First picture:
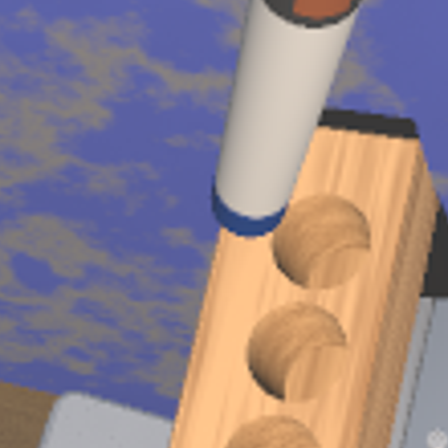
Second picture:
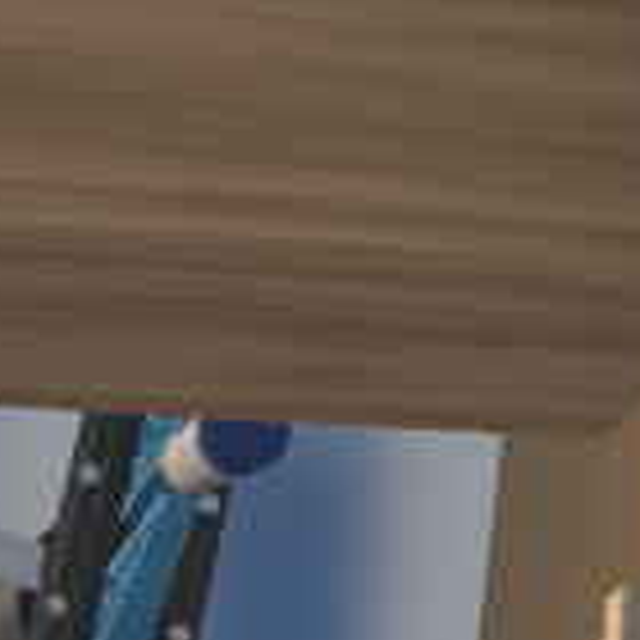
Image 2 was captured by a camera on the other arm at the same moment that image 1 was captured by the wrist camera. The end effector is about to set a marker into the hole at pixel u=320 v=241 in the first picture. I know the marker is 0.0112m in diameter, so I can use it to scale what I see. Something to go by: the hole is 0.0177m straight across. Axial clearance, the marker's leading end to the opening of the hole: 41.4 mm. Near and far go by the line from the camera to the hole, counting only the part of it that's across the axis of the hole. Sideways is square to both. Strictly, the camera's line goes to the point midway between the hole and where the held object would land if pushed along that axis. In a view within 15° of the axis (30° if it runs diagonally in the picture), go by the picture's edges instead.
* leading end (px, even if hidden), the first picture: x=248, y=203
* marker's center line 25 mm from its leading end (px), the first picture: x=264, y=143
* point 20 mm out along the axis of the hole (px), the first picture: x=299, y=205
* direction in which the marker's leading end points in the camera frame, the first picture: [-0.16, 0.26, 0.95]
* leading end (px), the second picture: x=247, y=427
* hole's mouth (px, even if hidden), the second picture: x=388, y=263
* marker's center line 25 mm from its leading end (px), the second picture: x=225, y=442
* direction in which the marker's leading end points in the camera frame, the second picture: [0.08, -0.12, -0.99]
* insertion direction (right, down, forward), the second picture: [0.14, -0.41, -0.90]
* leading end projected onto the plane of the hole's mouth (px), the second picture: x=320, y=276
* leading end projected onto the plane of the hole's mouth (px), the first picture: x=300, y=279

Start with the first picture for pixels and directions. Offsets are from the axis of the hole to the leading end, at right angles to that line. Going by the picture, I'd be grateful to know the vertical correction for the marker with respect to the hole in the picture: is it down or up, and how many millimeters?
Up, 7 mm

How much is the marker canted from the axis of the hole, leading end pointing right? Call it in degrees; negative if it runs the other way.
-18

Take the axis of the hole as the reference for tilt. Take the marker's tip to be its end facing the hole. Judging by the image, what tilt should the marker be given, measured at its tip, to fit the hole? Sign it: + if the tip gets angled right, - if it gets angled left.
18°

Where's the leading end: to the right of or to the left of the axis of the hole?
left

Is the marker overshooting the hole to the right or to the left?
left

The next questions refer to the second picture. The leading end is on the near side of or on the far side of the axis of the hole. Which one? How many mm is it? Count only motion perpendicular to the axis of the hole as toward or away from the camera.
5 mm to the near side

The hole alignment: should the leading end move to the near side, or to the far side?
far side
